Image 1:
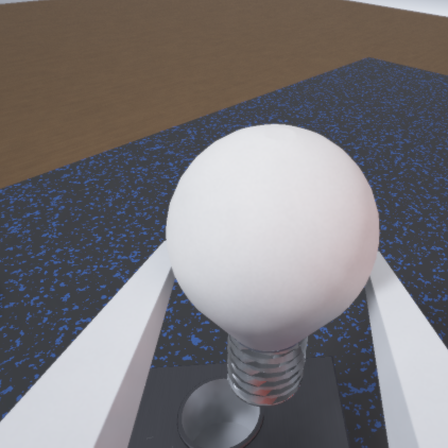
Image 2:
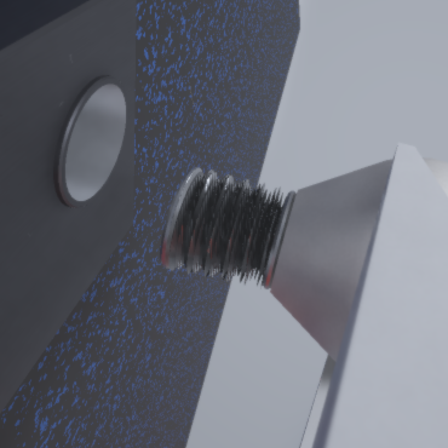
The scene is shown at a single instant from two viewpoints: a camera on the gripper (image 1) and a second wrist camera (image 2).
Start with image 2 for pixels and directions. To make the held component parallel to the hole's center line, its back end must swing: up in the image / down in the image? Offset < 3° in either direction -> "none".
none
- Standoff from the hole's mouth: 19.2 mm
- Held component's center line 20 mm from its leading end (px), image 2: (260, 234)
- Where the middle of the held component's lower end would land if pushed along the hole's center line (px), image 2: (97, 198)
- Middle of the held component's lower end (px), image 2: (179, 215)
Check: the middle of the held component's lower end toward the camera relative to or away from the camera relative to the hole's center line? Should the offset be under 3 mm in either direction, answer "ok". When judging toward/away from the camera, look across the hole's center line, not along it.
Away
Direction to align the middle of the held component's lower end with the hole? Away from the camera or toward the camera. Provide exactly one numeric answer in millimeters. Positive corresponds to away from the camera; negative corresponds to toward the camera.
-9.1
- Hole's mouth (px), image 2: (98, 142)
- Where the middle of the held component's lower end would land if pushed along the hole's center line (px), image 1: (265, 411)
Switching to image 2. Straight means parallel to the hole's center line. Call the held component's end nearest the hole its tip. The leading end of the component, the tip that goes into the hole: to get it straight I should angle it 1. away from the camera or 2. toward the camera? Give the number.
1
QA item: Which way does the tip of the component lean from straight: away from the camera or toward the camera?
The tip leans 2° toward the camera.
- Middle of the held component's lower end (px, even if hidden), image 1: (265, 375)
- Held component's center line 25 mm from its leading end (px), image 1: (268, 320)
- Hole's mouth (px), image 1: (221, 411)
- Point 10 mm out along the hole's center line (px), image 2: (143, 152)
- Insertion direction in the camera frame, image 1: [-0.05, 0.89, 0.46]
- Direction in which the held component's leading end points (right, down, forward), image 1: [-0.08, 0.89, 0.44]
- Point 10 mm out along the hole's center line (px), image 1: (220, 393)
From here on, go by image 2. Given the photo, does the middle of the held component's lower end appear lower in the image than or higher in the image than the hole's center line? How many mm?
12.7 mm lower
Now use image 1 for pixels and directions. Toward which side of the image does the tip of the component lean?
Left
